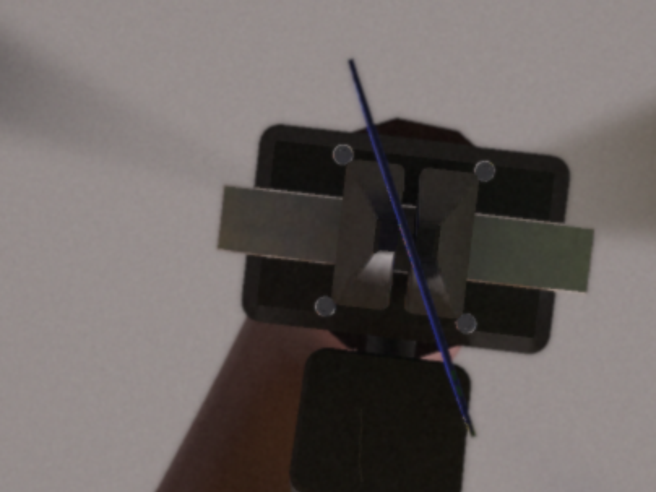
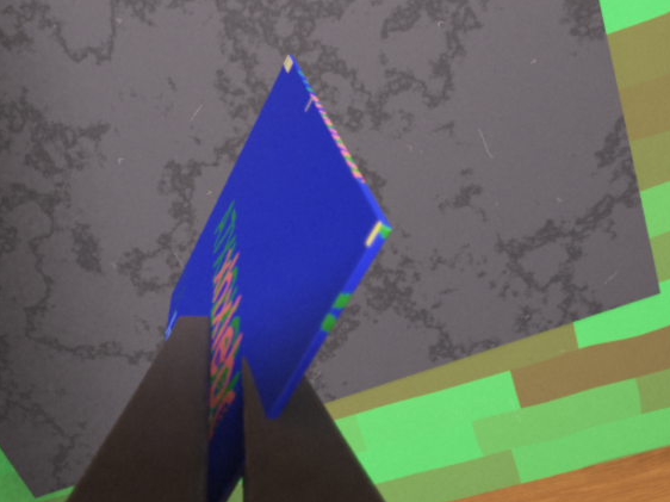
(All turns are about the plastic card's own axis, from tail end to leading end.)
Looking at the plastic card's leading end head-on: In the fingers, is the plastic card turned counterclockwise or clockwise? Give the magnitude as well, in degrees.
25 deg counterclockwise
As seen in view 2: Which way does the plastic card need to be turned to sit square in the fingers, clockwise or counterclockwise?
counterclockwise
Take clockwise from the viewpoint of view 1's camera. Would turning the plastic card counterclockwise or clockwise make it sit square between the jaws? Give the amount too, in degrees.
25 deg clockwise
